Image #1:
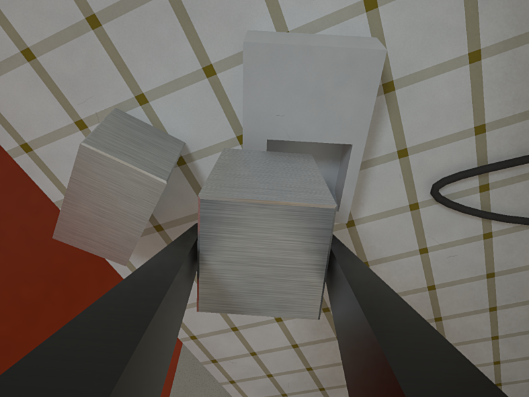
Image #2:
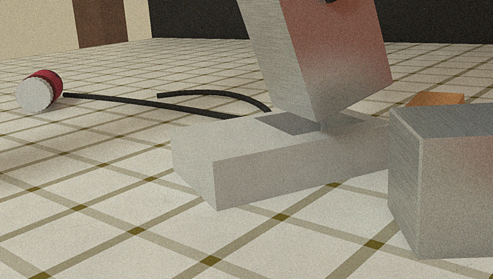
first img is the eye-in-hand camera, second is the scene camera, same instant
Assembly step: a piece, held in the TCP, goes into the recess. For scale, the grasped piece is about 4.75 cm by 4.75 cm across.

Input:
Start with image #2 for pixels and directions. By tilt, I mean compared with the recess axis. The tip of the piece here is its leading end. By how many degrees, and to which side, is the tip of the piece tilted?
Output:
15° to the right
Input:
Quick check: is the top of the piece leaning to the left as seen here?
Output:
Yes.
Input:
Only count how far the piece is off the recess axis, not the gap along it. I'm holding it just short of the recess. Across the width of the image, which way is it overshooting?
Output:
To the right.
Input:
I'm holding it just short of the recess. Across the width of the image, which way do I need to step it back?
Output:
To the left.
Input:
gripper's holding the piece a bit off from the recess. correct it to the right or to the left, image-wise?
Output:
to the left
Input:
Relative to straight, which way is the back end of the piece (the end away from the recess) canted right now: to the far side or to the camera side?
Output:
Camera side
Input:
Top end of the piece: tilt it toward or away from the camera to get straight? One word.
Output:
away
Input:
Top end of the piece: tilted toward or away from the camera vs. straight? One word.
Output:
toward
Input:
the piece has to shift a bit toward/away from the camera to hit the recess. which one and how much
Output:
away, 20.0 mm
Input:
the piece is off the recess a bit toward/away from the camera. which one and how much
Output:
toward, 20.0 mm
